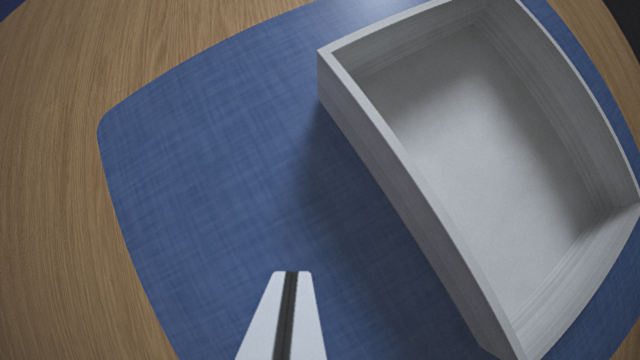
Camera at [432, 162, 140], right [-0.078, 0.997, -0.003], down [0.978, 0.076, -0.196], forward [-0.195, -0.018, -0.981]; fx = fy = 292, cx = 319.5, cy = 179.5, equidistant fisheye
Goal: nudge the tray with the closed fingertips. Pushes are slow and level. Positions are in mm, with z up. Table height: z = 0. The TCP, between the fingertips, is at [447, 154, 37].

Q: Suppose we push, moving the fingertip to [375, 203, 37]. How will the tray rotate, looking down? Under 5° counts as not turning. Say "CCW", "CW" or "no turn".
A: CW

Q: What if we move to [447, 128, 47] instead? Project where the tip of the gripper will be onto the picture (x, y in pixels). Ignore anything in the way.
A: [214, 270]

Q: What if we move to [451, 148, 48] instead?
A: [270, 292]
